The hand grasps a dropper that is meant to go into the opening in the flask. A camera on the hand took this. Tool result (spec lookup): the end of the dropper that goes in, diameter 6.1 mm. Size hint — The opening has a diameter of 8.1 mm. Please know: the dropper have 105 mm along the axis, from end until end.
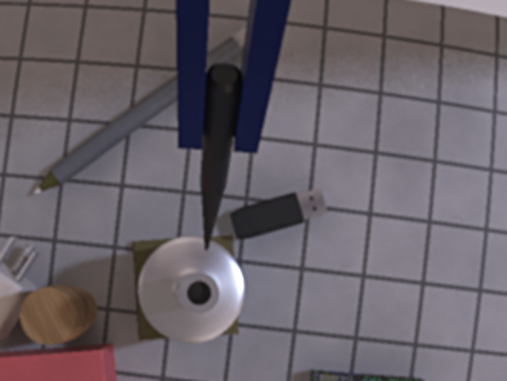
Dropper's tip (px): (206,248)
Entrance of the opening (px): (199,293)
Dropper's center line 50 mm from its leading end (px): (212,188)

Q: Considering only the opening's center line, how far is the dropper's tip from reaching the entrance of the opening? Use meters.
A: Can't tell exactly from nearly end-on: probably 0.0080 to 0.0330 m. A look from the side would help.
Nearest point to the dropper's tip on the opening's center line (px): (201,293)
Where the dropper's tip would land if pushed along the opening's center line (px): (204,249)
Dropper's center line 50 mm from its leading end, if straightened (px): (219,240)

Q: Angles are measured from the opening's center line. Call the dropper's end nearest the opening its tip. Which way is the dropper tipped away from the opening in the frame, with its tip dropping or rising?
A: dropping

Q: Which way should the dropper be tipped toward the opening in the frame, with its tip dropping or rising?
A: rising

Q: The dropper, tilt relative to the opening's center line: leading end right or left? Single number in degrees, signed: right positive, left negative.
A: 2

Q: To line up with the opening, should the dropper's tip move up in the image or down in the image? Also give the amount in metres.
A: Down, 0.0142 m

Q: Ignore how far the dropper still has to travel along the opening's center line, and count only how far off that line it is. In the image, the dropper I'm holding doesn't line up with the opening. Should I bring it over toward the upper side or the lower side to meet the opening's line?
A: lower
